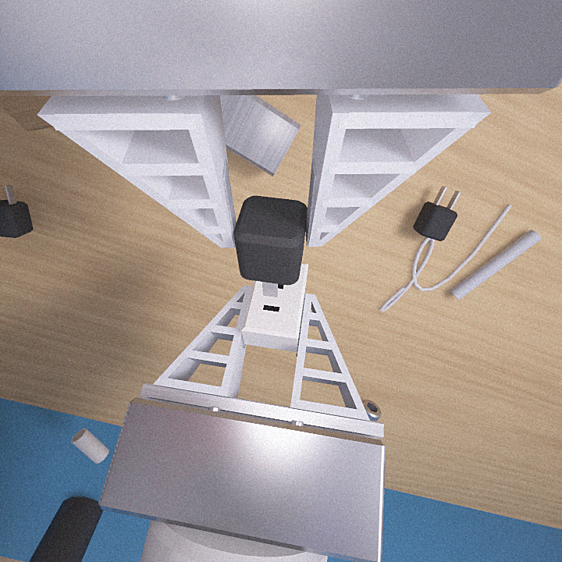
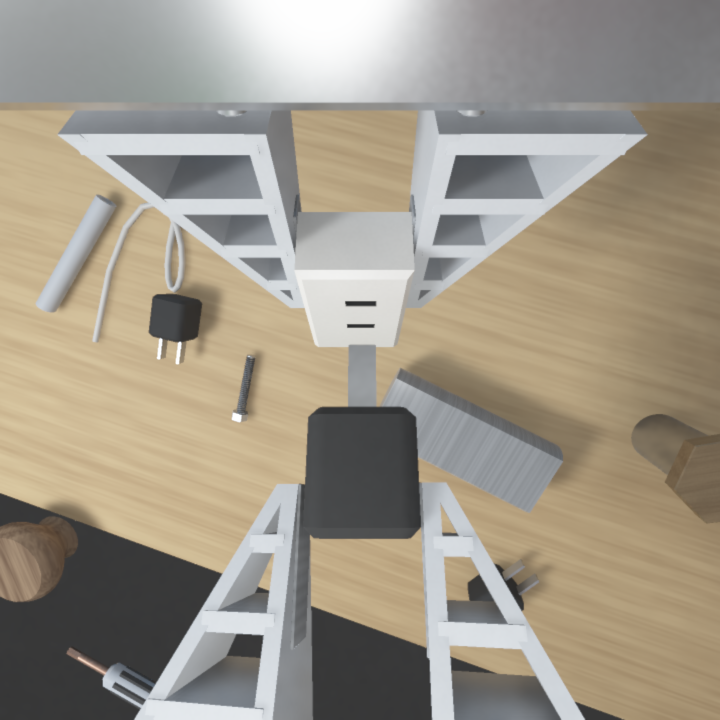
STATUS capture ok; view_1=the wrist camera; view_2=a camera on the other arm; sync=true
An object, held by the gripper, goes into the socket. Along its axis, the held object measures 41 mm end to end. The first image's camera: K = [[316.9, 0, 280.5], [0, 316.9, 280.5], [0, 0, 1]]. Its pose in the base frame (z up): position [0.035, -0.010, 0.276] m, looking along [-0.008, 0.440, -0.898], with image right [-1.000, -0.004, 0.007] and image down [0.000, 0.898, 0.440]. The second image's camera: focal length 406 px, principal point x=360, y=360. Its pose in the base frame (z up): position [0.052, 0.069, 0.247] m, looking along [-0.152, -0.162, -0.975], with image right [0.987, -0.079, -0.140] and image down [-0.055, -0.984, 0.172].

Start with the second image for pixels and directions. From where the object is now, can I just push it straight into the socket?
Yes. It's lined up and straight, so slide it straight in.
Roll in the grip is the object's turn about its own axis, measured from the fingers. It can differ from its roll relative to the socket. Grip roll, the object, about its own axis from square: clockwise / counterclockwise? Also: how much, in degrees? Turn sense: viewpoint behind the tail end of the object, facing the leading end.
10° clockwise
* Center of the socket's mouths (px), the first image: x=273, y=296
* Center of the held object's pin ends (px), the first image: x=272, y=283
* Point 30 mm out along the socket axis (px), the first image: x=272, y=257
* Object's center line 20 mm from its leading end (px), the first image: x=272, y=255
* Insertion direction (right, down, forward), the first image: [-0.01, 0.56, 0.83]
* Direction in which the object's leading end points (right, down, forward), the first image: [-0.01, 0.57, 0.82]
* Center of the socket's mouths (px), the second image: x=360, y=315
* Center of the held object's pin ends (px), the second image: x=362, y=354
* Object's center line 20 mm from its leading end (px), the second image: x=361, y=435
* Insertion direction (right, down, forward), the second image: [0.00, -0.94, 0.34]
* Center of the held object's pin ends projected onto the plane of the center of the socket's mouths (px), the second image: x=361, y=316
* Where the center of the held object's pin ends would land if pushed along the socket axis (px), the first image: x=273, y=295
